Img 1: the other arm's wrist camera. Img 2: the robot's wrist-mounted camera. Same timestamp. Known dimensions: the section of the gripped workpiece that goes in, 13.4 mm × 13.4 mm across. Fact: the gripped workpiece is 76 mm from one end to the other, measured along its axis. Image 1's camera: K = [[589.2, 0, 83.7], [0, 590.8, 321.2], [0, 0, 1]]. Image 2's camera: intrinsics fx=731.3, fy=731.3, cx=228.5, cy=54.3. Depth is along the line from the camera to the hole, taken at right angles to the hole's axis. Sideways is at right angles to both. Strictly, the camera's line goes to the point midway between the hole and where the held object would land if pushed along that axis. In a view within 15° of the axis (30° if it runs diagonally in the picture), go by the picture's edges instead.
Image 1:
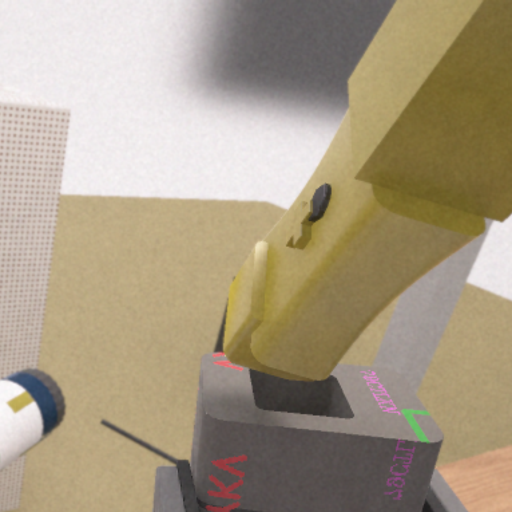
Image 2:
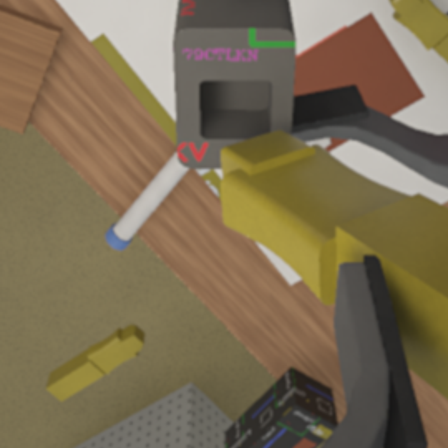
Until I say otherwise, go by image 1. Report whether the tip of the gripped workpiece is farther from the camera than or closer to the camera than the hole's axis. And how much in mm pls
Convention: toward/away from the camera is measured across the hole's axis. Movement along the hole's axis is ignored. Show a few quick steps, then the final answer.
Image 1: tip at (261, 343), hole at (297, 391)
Image 2: tip at (244, 165), hole at (235, 110)
Let g be the gap along the axis, d the offset away from image 1's camera, and s the offset to the right in image 1
s ≈ -6.2 mm
In image 1 it looks 5.8 mm out along the axis: 0.89 g + 0.45 d + 0.02 s = 5.8
In image 2 it looks 1.5 mm across the axis (right is positive): -0.98 d + 0.22 s = 1.5
Solving: g = 8.1 mm, d = -2.9 mm
Final answer: Closer, 2.9 mm

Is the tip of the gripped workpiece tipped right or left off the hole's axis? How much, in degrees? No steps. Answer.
Left, 20 degrees

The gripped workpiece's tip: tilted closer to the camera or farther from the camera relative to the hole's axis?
Farther

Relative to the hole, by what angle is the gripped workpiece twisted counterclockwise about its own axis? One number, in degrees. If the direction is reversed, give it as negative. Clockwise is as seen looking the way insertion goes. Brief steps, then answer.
Across its tip, its midline runs from (229, 333) to (293, 352)
Matched to the hole, that would run from (229, 333) to (293, 352)
So it's rolled about 0°
Final answer: 0

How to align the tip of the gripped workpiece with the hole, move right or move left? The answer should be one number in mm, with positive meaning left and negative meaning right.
-6.2

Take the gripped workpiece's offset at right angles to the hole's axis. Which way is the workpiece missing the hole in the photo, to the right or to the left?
It's missing it to the left.
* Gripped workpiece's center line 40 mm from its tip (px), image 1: (445, 114)
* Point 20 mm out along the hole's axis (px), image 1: (321, 264)
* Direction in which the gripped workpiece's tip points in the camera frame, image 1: [-0.17, 0.55, 0.82]
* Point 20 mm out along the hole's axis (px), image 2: (236, 180)
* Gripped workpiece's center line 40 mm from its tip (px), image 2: (397, 263)
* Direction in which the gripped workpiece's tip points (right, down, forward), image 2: [-0.51, -0.22, 0.83]
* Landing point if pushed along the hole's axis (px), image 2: (243, 138)
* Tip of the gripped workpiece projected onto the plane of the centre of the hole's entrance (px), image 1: (254, 391)
